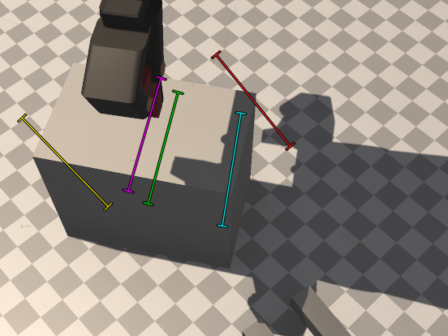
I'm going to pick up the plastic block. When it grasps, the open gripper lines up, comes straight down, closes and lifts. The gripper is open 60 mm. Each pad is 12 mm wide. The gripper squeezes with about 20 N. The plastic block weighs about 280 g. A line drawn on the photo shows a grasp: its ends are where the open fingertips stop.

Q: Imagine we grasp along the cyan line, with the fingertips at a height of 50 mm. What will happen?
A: It's held firmly, and lifts cleanly.
